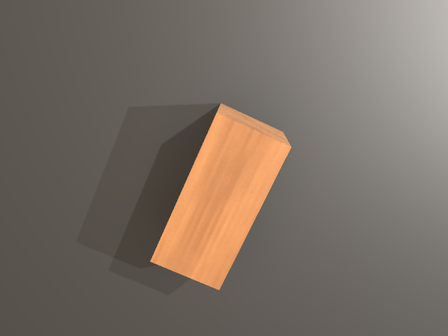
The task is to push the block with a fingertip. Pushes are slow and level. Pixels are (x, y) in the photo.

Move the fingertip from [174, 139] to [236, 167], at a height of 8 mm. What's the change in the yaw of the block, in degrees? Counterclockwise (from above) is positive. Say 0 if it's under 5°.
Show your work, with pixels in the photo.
In the photo, it goes mostly right.
The center of mass is at [220, 193]. Projected to the push's height, it's at [221, 185].
The push's line passes above the center of mass.
Pushing right, above the center of mass, turns it clockwise.
Answer: -35
